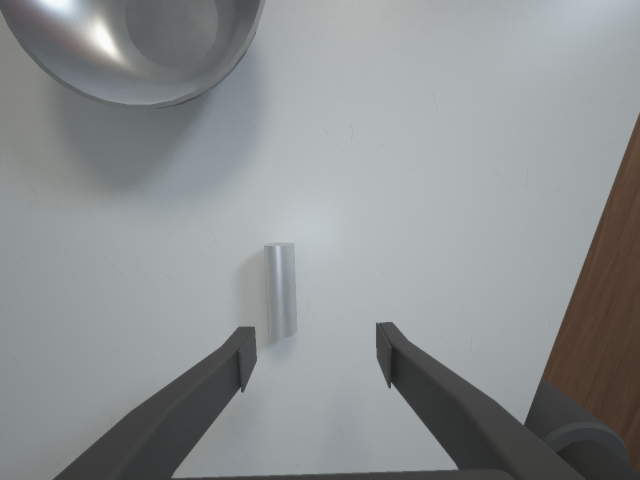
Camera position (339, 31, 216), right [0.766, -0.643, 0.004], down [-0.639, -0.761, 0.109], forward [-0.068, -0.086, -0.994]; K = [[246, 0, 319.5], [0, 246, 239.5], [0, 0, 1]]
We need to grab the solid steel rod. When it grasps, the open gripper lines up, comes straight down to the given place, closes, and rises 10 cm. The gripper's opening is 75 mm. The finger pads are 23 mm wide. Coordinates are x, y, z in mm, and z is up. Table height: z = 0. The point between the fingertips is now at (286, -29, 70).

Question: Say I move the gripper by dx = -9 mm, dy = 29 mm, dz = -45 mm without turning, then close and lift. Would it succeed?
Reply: No.

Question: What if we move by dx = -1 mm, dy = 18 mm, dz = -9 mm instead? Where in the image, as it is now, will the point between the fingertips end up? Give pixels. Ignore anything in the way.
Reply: (297, 315)

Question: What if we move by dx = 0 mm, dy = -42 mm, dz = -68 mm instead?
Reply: (346, 336)
